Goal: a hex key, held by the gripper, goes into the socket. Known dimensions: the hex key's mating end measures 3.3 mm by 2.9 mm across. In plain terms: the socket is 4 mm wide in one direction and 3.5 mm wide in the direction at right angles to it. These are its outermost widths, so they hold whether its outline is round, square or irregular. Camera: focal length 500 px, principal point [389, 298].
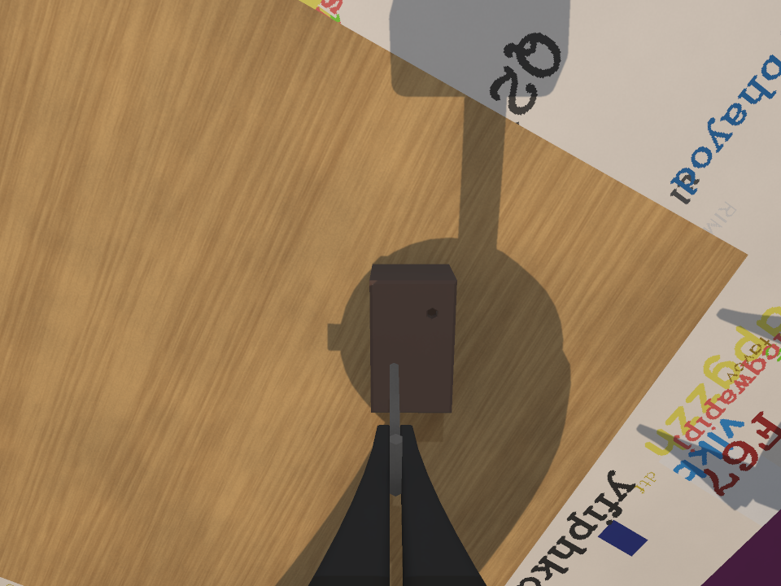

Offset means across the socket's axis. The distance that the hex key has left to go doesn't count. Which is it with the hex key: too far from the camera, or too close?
Too far from the camera, 9 mm.

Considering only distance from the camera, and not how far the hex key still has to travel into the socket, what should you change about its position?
Move it closer to the camera

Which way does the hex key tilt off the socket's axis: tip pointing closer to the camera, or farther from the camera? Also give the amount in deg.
closer, 14 degrees

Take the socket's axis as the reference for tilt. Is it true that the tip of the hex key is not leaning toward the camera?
No

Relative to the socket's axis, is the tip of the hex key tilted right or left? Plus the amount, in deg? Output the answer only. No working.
right, 1 degree

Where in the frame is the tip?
[394, 366]

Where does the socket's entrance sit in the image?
[432, 314]

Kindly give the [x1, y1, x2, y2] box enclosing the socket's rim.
[427, 309, 437, 319]

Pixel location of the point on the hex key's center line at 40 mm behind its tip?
[395, 466]

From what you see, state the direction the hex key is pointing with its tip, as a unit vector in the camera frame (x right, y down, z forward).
[0.00, -0.52, 0.86]

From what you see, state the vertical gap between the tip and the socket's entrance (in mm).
21 mm

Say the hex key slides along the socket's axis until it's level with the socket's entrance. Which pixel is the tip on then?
[393, 342]

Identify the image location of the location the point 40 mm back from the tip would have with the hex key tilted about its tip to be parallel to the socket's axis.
[394, 434]

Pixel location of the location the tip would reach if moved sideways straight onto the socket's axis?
[437, 335]

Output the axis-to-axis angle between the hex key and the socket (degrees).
14 degrees
